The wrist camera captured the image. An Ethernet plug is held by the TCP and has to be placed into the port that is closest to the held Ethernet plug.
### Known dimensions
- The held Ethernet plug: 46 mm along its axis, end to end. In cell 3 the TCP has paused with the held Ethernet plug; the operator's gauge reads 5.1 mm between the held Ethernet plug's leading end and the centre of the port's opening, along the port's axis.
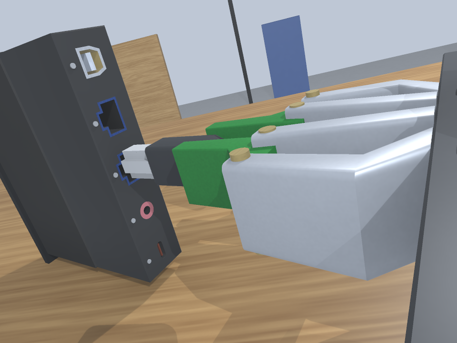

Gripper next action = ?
Shift the Ethernet plug 2 mm toward the bottom of the picture and 3 mm away from the viewer. Then guide it straight in.
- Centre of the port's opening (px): x=130, y=166
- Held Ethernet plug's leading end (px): x=132, y=161
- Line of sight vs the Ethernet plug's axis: 41 deg
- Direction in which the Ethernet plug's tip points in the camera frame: [-0.84, -0.02, 0.55]
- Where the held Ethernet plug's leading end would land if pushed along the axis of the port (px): x=124, y=161
